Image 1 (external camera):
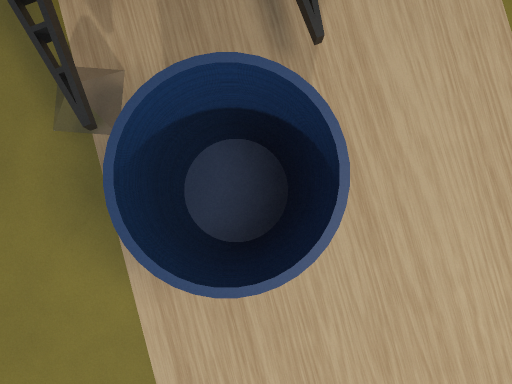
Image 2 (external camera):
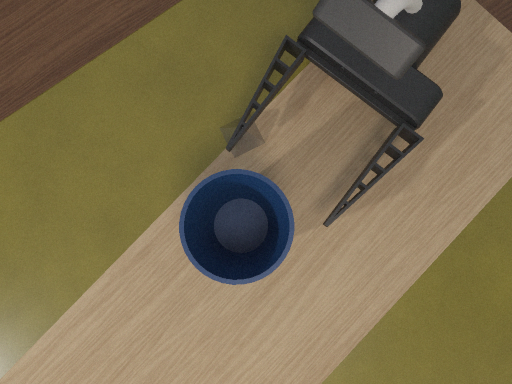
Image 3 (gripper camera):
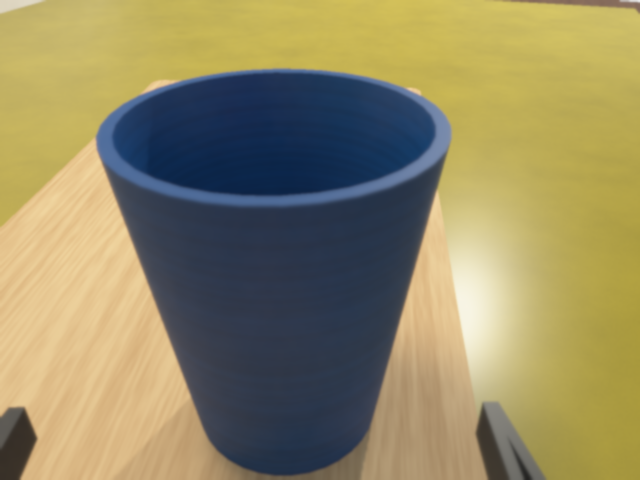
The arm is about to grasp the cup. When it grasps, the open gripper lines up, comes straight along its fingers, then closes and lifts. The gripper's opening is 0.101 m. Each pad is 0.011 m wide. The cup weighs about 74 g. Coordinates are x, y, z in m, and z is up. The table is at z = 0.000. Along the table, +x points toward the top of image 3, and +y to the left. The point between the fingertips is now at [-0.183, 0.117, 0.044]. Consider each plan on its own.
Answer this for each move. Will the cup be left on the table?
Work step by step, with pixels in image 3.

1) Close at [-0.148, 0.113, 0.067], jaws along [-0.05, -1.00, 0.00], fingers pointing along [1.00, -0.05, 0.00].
Open fingertips: [83, 244] and [477, 256]
Their height above the table: 0.067 m
Way in: clear.
The fingers overlap it by 0.028 m from their tips.
Width at the pads: 0.072 m
Once gripped, the pads press on it about 20° from head-on.
Weight: about 74 g
Center of mass: [283, 289]
The pads can hold that.
Answer: No

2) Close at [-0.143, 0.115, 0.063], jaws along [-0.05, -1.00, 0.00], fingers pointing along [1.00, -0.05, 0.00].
Open fingertips: [84, 247] and [462, 259]
Their height above the table: 0.063 m
Way in: clear.
The fingers overlap it by 0.032 m from their tips.
Width at the pads: 0.073 m
Once gripped, the pads press on it about 15° from head-on.
Weight: about 74 g
Center of mass: [283, 289]
The pads can hold that.
Answer: No
